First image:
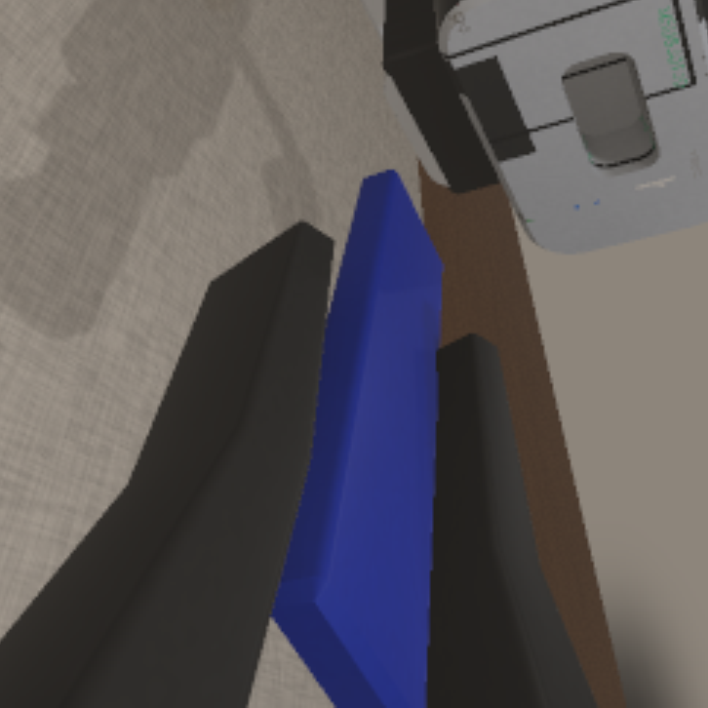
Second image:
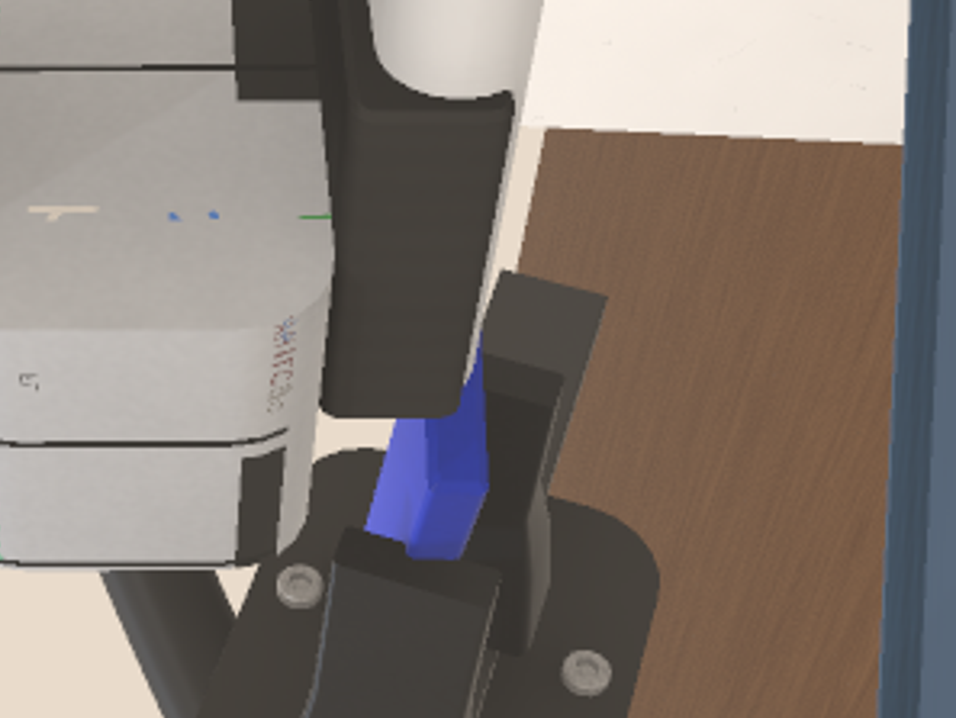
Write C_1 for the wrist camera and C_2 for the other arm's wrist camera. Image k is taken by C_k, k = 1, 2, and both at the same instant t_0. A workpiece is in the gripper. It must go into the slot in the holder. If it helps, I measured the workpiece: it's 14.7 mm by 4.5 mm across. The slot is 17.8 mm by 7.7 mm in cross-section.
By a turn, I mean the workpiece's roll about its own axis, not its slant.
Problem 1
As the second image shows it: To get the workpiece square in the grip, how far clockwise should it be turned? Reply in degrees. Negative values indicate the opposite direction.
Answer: 20
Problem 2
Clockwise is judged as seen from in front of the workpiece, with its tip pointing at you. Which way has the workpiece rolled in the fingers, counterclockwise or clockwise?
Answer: counterclockwise
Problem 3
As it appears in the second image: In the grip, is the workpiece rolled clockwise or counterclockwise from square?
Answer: counterclockwise
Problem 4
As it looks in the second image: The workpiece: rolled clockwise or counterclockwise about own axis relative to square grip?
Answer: counterclockwise
